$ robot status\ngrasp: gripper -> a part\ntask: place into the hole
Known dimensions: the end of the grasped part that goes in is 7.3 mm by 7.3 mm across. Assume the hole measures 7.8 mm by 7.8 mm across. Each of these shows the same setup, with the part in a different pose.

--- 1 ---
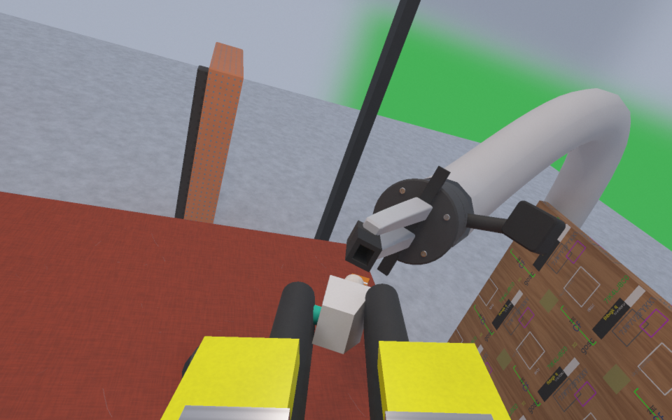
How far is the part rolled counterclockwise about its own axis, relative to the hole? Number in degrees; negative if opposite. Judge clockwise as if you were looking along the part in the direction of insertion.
14
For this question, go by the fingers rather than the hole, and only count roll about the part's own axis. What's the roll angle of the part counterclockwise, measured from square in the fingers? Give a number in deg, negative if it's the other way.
-14
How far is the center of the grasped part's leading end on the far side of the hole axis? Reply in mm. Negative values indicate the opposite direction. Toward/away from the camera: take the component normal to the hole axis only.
1
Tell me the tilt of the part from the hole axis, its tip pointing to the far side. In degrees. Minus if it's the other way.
14
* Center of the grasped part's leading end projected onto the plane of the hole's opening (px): (358, 258)

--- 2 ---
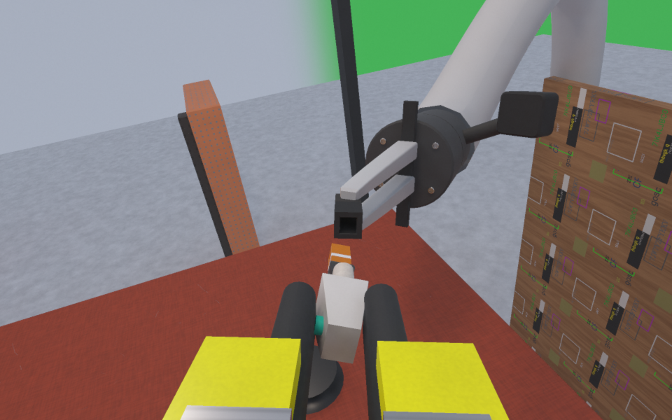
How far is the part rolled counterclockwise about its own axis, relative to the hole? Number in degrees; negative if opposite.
-10
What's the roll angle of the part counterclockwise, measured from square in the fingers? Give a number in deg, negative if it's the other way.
-10
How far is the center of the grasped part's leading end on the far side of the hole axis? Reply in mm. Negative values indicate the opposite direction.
2
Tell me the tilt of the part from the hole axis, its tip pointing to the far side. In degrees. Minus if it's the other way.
1
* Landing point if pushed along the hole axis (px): (339, 229)

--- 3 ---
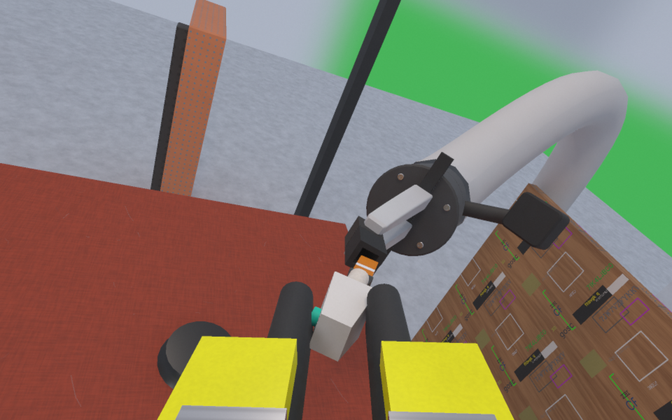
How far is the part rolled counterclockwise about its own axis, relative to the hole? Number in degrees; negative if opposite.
11
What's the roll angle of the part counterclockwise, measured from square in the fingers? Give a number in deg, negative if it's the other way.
-19
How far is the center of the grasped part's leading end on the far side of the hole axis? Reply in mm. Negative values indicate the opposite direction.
0
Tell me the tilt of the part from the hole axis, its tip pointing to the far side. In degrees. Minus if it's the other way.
10
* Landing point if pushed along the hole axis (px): (365, 259)

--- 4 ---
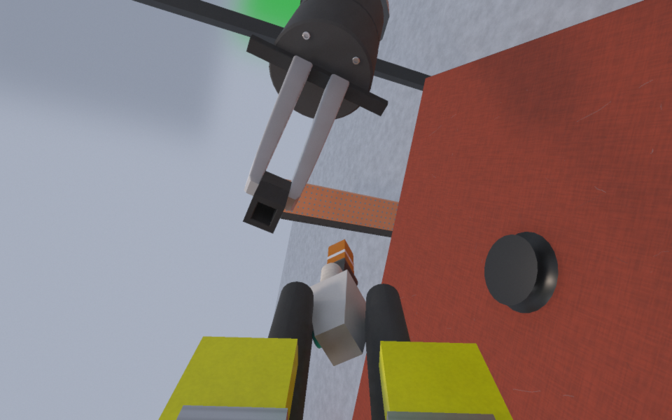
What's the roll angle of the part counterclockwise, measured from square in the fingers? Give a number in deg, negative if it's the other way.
29
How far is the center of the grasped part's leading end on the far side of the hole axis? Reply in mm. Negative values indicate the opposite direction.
9
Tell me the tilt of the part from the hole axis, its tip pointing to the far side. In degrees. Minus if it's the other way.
4
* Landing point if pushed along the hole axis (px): (340, 245)

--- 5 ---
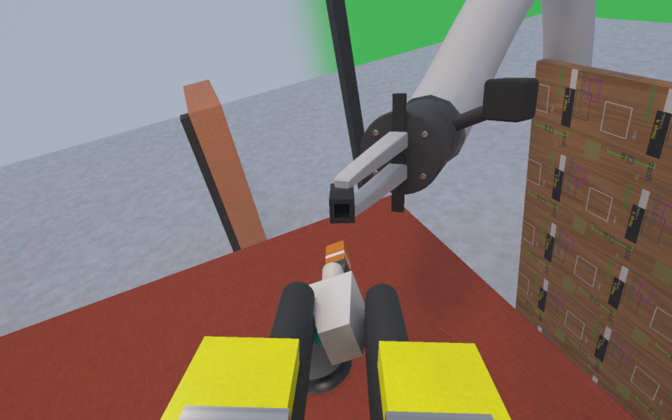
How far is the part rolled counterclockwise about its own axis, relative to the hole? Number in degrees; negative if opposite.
18
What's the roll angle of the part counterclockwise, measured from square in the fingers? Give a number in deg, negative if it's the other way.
21
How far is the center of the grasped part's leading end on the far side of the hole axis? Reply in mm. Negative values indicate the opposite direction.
0
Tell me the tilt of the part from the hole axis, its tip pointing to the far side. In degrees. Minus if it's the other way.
1
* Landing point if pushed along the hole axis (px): (339, 210)

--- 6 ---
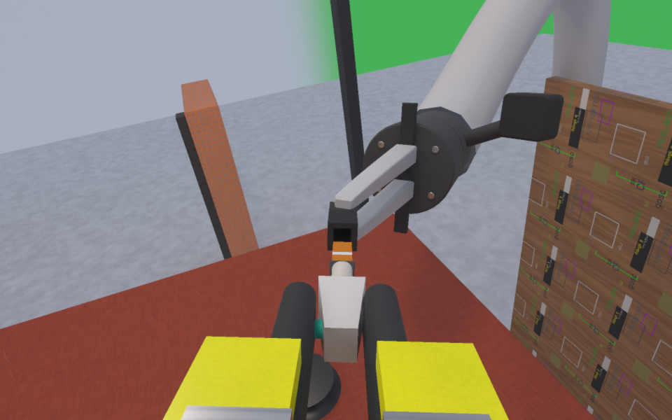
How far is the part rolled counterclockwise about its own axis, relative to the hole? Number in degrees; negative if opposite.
0
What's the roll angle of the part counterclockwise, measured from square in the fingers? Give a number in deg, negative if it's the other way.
0
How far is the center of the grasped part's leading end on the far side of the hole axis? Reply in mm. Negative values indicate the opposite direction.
0
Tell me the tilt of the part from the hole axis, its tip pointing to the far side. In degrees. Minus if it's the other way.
0
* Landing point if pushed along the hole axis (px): (342, 237)

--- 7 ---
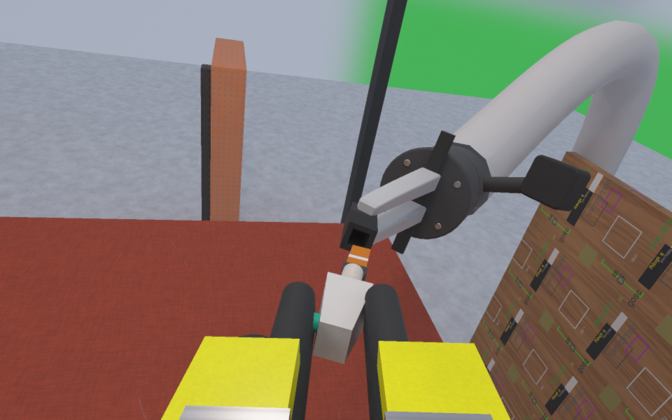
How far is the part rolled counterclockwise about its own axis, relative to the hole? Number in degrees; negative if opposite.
8
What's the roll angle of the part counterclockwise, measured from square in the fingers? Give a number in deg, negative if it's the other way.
-10
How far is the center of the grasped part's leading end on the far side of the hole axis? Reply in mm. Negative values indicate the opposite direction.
1
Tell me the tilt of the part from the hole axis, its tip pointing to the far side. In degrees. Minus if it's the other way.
1
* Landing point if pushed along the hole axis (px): (360, 241)

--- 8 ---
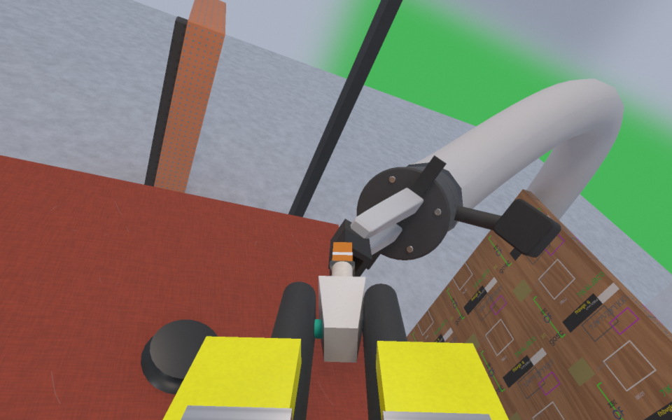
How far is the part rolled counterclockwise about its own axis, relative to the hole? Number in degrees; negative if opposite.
31
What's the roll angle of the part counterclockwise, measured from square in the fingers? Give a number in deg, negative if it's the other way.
0
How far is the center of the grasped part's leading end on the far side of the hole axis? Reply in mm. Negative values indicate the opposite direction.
-6
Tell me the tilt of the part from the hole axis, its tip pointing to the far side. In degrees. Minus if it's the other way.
0
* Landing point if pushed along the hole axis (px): (342, 250)
